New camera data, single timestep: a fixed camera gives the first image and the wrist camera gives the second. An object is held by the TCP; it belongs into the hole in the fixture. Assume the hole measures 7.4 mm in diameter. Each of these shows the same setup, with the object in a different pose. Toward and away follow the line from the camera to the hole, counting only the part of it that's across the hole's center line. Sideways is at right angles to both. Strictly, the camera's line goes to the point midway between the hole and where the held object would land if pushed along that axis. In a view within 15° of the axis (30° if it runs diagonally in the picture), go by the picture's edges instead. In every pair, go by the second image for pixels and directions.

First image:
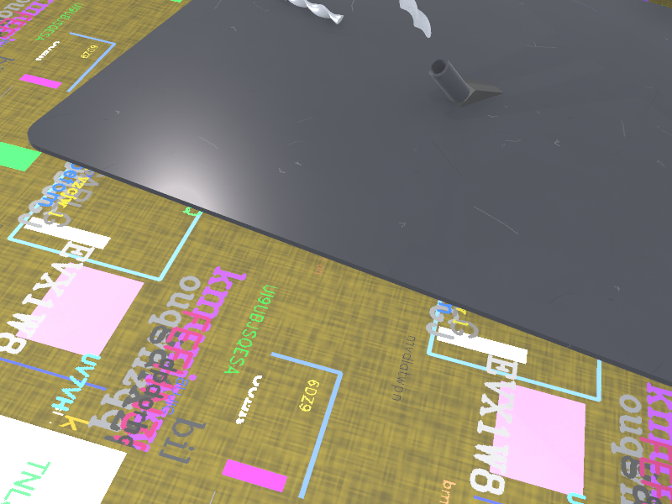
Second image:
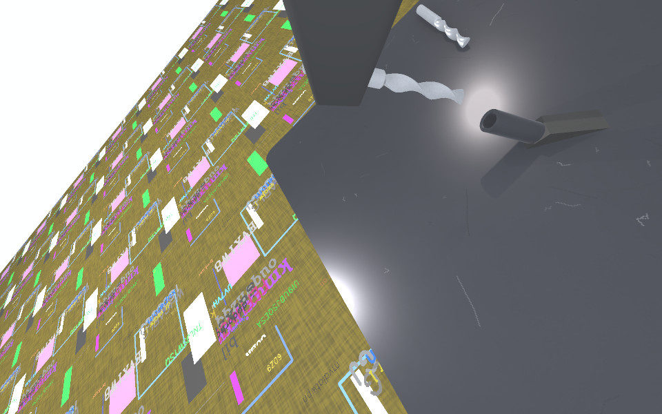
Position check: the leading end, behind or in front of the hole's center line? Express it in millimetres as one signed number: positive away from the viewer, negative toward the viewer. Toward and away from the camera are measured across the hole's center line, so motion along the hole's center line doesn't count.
-2.5

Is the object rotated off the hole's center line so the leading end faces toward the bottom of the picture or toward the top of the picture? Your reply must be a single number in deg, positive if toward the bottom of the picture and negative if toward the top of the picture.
-3

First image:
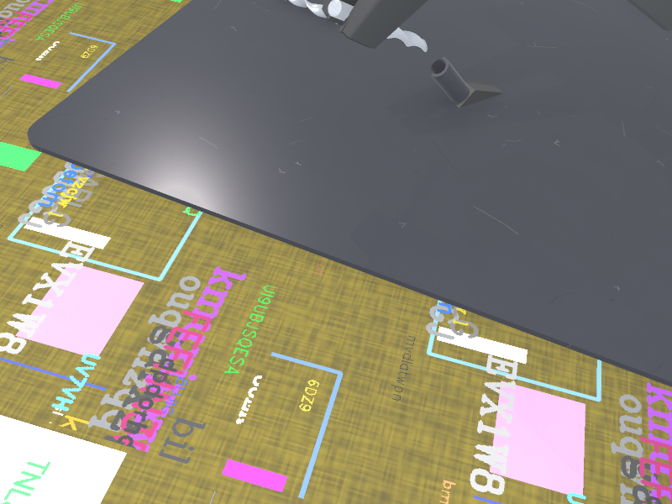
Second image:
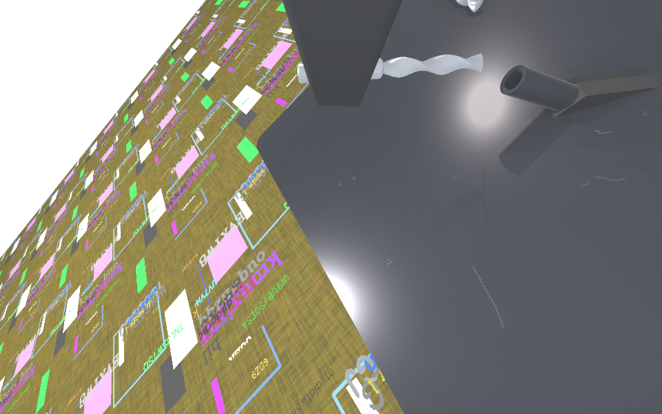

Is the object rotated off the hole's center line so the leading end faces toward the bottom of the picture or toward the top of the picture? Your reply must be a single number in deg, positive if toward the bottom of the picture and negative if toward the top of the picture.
-17

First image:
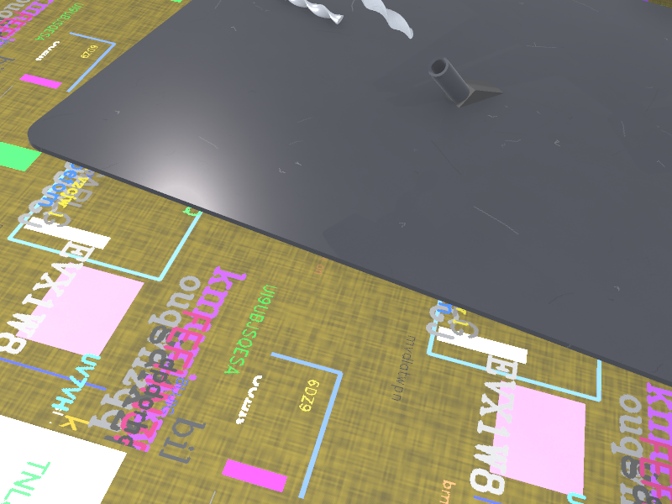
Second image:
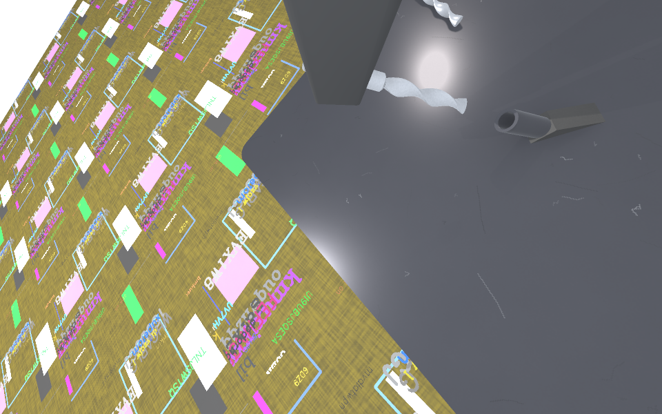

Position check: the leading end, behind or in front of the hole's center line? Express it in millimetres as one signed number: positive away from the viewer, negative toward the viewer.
+2.0

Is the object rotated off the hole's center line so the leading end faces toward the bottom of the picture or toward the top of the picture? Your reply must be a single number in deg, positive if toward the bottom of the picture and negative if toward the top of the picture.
+2

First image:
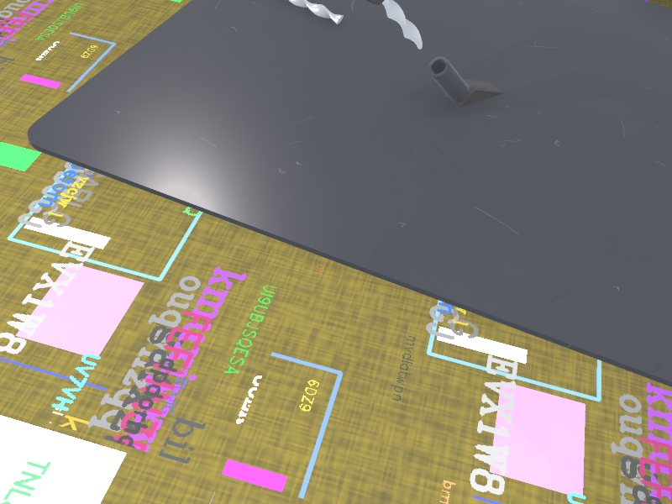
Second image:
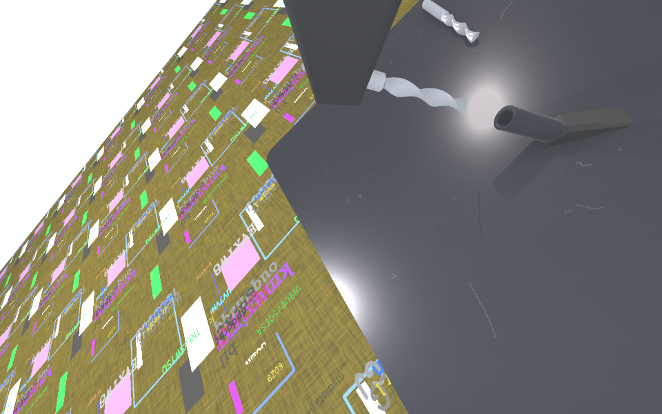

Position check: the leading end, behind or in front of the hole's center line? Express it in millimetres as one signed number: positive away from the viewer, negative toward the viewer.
0.0

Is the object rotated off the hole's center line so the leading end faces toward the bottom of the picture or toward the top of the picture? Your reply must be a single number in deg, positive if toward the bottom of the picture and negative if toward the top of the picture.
0

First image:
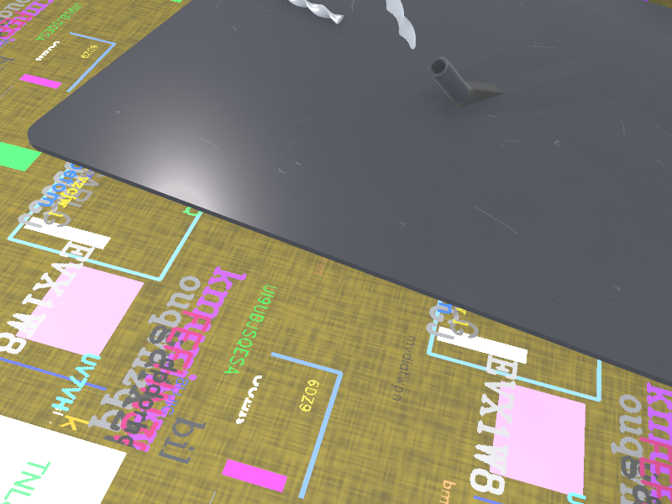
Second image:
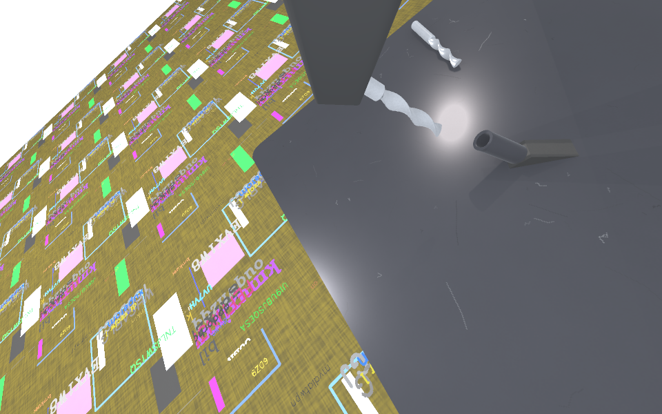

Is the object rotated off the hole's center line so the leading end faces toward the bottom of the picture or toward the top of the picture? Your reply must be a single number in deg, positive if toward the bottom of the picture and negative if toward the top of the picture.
+7
